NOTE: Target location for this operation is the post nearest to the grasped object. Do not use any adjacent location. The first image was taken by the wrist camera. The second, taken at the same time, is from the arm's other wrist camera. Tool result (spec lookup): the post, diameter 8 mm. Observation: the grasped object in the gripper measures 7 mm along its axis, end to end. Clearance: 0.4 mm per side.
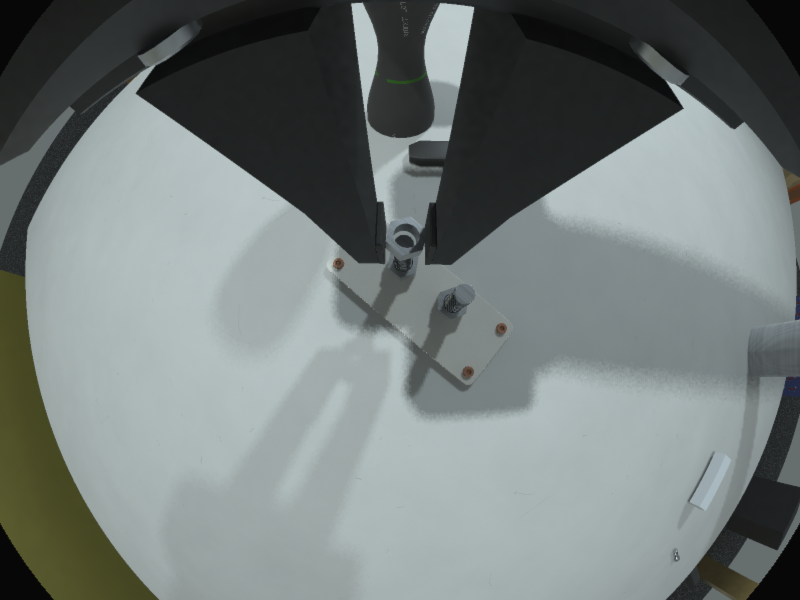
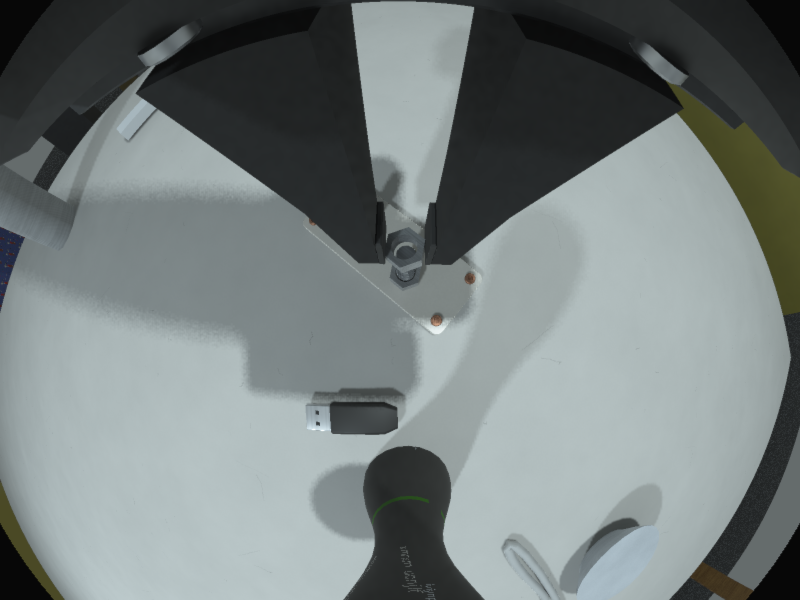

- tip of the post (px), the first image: (403, 244)
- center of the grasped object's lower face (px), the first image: (403, 242)
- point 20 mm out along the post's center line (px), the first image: (404, 221)
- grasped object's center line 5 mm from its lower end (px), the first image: (405, 237)
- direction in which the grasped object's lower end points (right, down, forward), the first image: [-0.11, 0.15, 0.98]
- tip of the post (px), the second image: (406, 255)
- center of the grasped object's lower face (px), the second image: (406, 253)
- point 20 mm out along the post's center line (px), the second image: (407, 233)
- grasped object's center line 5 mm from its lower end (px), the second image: (404, 248)
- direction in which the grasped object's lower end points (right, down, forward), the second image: [0.12, 0.17, 0.98]
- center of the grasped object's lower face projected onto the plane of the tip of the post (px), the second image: (406, 255)
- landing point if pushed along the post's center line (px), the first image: (403, 244)

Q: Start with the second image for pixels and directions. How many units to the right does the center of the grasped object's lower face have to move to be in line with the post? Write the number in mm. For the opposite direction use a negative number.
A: 0.0

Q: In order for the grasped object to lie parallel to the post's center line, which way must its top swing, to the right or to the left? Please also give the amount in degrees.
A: right, 6°

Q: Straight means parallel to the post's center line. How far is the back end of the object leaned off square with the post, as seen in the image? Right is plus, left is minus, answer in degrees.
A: -6°
